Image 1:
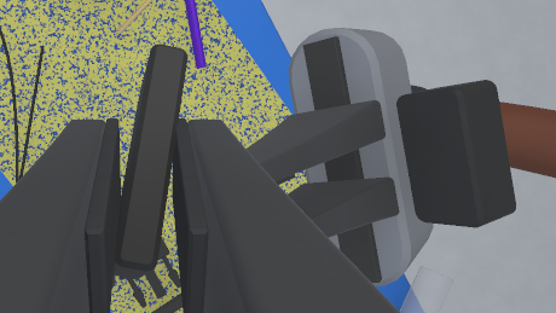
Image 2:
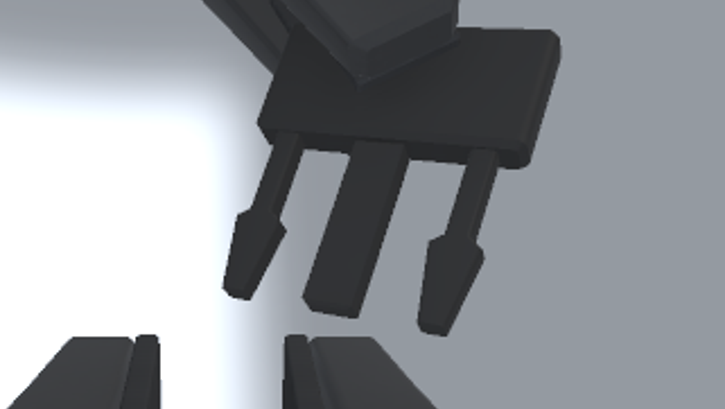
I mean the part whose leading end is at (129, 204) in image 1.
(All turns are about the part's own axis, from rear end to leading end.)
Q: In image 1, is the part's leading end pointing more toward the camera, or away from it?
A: away
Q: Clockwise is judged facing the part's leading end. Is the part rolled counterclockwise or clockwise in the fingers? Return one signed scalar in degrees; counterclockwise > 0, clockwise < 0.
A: +9
